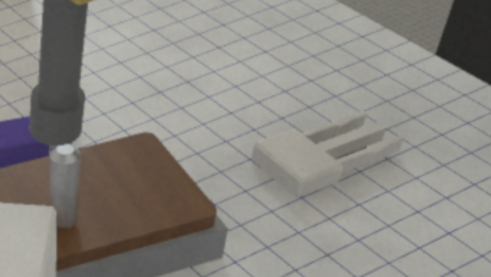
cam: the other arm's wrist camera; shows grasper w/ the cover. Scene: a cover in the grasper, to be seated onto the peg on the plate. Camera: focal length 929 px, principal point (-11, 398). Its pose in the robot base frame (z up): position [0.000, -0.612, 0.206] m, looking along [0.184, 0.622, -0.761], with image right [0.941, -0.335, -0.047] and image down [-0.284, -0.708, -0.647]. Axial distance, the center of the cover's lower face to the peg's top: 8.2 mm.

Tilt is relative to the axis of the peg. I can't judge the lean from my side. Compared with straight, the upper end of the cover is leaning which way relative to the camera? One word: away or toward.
toward

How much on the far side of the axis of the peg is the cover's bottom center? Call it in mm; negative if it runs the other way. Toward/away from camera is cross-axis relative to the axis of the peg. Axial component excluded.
-2

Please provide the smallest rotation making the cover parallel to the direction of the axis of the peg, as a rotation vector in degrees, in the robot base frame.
[-6, -1, 0]

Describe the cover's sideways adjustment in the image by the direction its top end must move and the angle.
Left, 3°

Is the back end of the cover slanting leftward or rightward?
It slants rightward.

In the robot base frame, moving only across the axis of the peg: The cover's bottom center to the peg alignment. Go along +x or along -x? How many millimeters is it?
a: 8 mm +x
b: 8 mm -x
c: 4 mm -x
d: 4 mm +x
d

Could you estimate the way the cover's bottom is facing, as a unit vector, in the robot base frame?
[-0.02, 0.11, -0.99]

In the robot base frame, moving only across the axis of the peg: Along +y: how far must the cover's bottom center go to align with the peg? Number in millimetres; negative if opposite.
+1

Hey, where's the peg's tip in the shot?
(65, 149)

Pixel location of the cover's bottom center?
(55, 129)

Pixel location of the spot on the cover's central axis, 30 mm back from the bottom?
(62, 35)

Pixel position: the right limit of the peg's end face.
(74, 149)

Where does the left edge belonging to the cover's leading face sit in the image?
(29, 128)

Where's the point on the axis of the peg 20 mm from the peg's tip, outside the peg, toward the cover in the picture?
(66, 87)

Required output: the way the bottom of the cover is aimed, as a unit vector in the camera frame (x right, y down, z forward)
[-0.01, 0.57, 0.82]

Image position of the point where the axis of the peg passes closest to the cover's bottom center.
(65, 124)

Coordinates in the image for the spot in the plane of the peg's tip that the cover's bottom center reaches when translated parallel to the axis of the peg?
(55, 153)
